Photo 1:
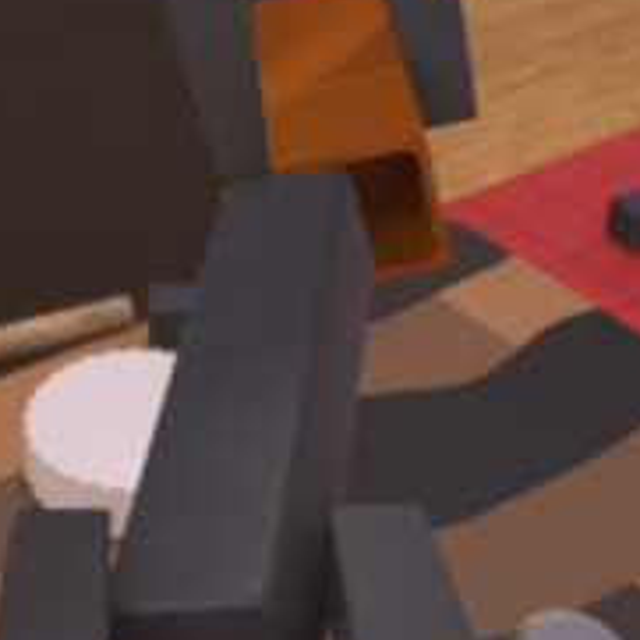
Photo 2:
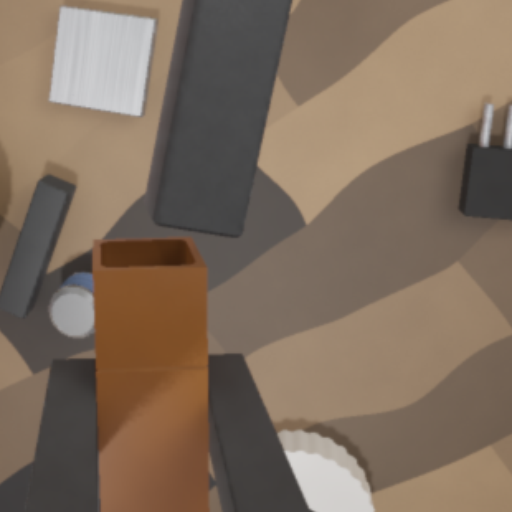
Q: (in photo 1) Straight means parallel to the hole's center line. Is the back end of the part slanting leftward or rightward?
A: It slants leftward.

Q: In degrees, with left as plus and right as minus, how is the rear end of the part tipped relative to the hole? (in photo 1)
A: +12°

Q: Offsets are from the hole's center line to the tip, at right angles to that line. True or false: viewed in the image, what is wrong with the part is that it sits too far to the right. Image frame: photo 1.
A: False

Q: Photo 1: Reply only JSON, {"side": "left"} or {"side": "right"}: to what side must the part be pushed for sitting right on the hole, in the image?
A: {"side": "right"}

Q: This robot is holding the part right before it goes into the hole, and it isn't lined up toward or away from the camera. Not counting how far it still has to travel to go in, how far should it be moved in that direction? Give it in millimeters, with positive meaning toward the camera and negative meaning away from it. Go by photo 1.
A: -5 mm

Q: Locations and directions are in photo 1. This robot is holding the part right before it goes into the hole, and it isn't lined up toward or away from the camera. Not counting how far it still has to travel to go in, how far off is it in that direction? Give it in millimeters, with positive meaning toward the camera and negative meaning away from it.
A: +5 mm

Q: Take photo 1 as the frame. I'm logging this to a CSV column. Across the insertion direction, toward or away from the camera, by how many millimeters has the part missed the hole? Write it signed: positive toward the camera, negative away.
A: 5

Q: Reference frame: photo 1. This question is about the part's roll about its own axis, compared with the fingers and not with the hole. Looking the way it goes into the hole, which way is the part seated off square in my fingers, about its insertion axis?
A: Counterclockwise
